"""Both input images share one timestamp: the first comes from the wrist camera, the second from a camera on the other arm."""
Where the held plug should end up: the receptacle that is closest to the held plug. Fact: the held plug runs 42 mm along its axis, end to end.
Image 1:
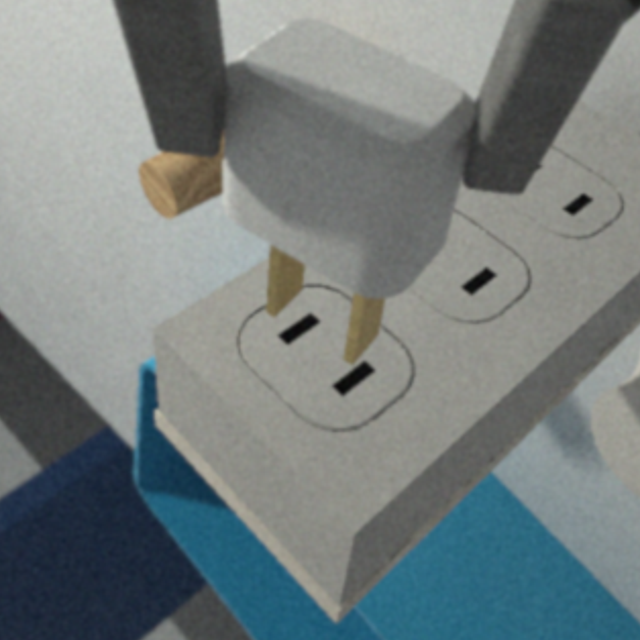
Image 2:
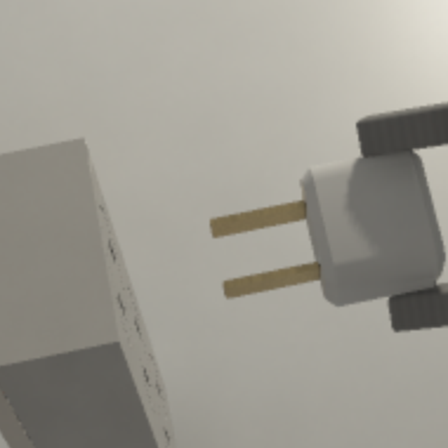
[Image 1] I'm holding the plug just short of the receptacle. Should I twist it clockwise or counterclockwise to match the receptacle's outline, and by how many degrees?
Clockwise, 11.5 degrees.

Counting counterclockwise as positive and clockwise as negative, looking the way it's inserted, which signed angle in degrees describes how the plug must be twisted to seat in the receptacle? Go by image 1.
-11.5°

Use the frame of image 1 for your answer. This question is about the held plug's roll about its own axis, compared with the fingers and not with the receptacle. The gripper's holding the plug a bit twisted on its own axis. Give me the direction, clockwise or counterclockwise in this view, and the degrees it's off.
Clockwise, 29.9°

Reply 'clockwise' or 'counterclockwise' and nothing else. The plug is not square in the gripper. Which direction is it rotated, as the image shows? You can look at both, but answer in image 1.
clockwise

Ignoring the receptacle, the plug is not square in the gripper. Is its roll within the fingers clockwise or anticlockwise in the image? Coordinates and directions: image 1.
Clockwise

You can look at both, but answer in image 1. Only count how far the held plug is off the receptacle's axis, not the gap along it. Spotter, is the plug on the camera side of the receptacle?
Yes

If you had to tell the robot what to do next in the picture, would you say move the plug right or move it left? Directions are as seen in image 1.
I'd say move it right.
